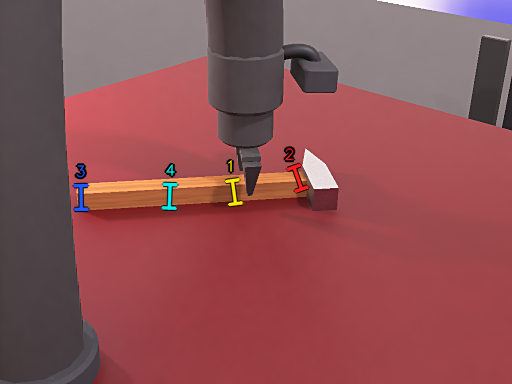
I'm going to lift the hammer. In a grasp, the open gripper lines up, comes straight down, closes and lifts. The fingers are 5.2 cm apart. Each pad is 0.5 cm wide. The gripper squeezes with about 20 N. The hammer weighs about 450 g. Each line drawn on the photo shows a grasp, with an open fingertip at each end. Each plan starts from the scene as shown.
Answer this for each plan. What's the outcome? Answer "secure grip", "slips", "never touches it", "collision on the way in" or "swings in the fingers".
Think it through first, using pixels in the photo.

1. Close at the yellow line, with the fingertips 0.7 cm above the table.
Open fingertips: (232, 180) and (235, 203)
Way in: clear.
The fingers overlap it by 1.2 cm from their tips.
Width at the pads: 2.2 cm
Once gripped, the pads press on it about 5° from head-on.
Weight: about 450 g
Center of mass: (300, 183), 7.1 cm horizontally from the middle of where it's gripped
That's more twist than the pads can resist.
Answer: swings in the fingers

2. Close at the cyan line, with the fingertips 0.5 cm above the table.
Open fingertips: (170, 184) and (169, 208)
Way in: clear.
The fingers overlap it by 1.4 cm from their tips.
Width at the pads: 2.2 cm
Once gripped, the pads press on it head-on.
Weight: about 450 g
Center of mass: (300, 183), 13.8 cm horizontally from the middle of where it's gripped
That's more twist than the pads can resist.
Answer: swings in the fingers

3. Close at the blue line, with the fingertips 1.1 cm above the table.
Open fingertips: (80, 185) and (81, 209)
Way in: clear.
The fingers overlap it by 0.8 cm from their tips.
Width at the pads: 2.2 cm
Once gripped, the pads press on it head-on.
Weight: about 450 g
Center of mass: (300, 183), 22.8 cm horizontally from the middle of where it's gripped
That's more twist than the pads can resist.
Answer: swings in the fingers
